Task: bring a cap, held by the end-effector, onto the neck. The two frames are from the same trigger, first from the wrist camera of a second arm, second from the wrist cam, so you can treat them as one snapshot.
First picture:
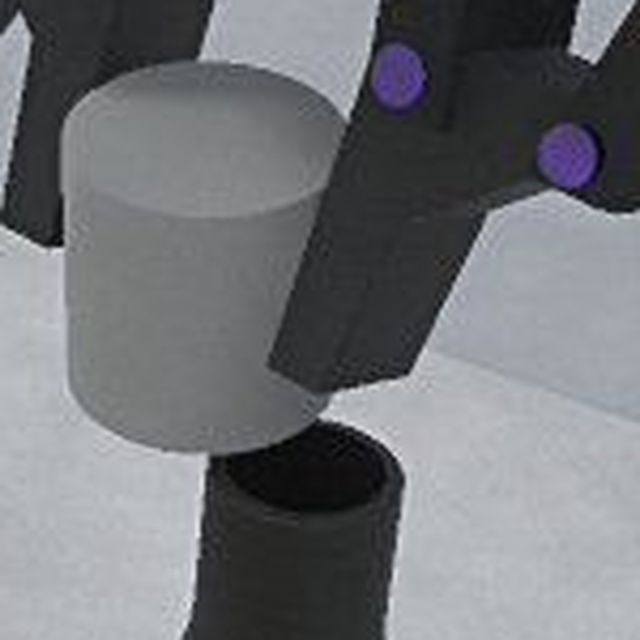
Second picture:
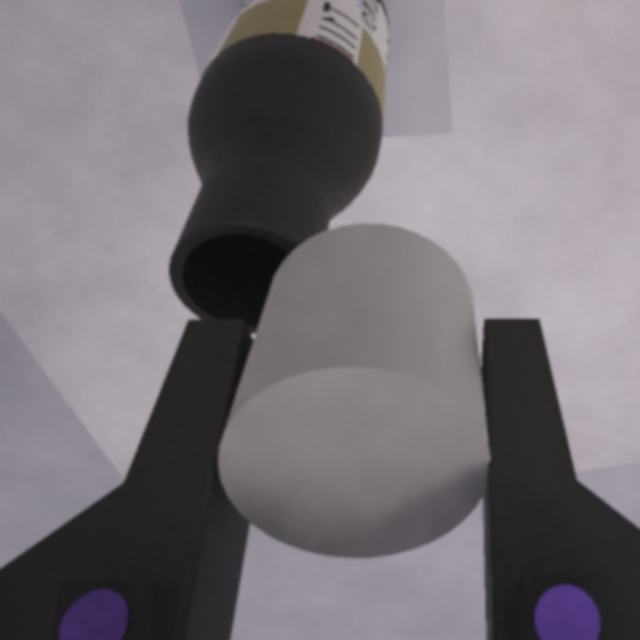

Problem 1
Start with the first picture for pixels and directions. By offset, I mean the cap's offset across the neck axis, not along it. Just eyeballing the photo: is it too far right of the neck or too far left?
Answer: It's too far left.

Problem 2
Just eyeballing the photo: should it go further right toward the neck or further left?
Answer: It should go further right.

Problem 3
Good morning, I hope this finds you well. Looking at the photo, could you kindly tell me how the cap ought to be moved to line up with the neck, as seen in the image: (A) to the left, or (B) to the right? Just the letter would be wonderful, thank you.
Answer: B

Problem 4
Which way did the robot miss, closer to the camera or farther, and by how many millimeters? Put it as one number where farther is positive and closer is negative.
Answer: +10.6 mm

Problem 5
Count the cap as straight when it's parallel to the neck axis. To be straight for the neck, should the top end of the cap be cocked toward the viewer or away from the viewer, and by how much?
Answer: Away from the viewer, 6°

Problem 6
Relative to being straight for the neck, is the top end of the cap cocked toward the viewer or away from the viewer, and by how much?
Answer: Toward the viewer, 6°

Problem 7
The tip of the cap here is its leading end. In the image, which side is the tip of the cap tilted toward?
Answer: Right
